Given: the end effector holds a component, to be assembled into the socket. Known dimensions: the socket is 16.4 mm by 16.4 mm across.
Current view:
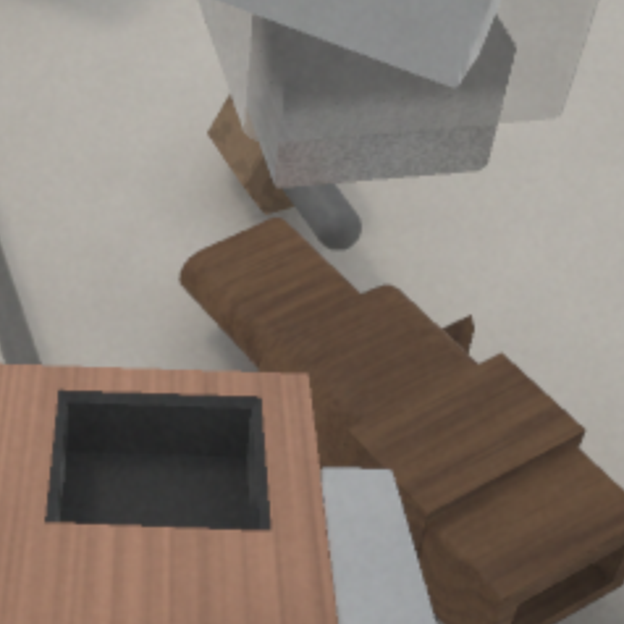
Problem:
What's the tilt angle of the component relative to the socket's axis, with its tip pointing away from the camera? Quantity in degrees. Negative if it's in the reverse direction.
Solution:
8
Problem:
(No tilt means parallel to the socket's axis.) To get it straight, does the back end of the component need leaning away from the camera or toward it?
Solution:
Away from the camera
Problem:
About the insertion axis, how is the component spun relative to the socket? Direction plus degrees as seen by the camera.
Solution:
CCW 10°
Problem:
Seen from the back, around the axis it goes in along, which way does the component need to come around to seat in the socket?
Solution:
Clockwise
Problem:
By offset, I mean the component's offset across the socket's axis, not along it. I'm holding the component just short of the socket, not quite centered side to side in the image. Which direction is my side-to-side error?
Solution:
Rightward.
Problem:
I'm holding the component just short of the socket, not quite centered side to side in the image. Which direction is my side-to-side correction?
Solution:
Leftward.
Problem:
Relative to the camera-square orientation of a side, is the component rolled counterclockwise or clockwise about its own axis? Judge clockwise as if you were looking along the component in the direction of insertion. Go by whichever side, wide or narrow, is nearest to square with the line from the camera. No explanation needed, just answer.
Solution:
counterclockwise
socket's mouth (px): [158, 456]
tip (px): [352, 122]
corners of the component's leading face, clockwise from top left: [236, 76], [420, 62], [478, 171], [276, 188]
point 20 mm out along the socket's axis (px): [170, 246]
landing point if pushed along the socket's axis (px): [304, 459]
